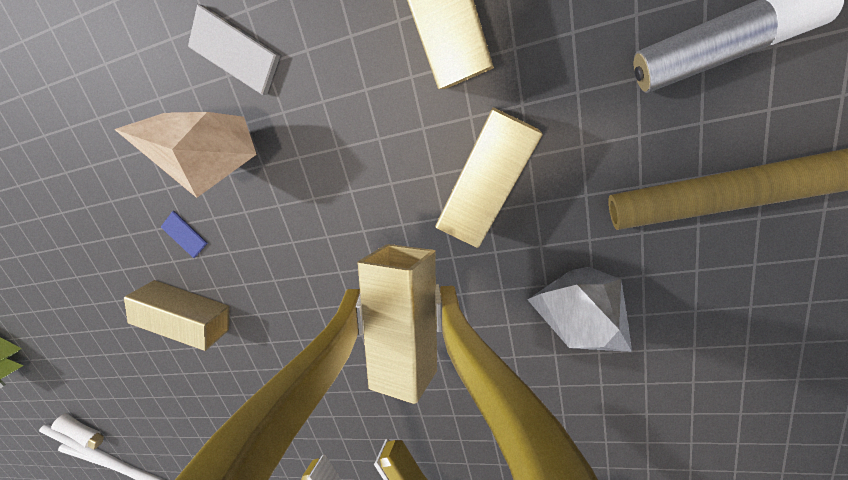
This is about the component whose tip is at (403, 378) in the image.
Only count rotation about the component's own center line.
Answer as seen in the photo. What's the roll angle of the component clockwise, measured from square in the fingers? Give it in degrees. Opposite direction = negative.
26
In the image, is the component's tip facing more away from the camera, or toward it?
Away
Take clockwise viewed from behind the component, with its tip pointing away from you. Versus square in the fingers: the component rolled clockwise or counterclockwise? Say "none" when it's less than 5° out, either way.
Clockwise
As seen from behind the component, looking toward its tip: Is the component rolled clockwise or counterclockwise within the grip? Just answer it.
Clockwise
